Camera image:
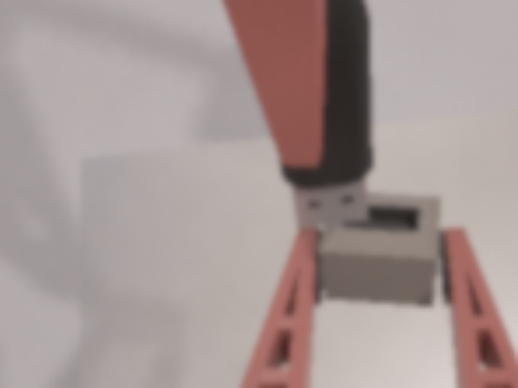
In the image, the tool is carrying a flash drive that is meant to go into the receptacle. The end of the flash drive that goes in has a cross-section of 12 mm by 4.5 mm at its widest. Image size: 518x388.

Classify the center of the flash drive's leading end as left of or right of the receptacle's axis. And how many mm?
left, 8.6 mm

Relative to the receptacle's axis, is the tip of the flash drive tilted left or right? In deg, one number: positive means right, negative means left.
+0.3

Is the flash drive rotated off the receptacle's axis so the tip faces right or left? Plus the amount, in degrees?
right, 0.3 degrees

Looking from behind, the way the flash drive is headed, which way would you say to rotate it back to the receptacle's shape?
Clockwise.

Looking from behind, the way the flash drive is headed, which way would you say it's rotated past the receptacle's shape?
Counterclockwise.

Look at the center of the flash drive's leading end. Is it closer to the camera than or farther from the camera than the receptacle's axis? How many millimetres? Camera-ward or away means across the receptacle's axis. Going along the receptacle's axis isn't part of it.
closer, 2.8 mm

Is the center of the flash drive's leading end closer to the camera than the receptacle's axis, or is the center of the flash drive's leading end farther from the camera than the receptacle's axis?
closer

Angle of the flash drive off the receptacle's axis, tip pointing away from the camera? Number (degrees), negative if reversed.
-0.6

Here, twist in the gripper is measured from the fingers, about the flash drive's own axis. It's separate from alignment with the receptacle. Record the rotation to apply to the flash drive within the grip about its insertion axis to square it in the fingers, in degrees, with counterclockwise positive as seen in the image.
-15.4°

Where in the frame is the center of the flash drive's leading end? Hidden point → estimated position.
(331, 215)

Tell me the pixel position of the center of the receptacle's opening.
(381, 217)

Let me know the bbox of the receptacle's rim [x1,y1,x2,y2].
[344, 205, 417, 230]

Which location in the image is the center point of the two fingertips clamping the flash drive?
(310, 114)

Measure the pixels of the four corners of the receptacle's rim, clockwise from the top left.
(348, 205), (417, 209), (416, 230), (344, 225)

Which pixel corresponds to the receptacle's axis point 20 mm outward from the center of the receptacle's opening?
(381, 134)

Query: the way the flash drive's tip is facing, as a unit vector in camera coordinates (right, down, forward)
[0.03, 0.65, 0.76]

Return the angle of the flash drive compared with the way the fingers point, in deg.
0.0 degrees

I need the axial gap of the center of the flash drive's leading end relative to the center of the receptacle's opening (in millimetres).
4.6 mm

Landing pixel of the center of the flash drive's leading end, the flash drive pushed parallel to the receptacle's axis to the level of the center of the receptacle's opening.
(332, 232)

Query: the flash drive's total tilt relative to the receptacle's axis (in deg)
0.7 degrees
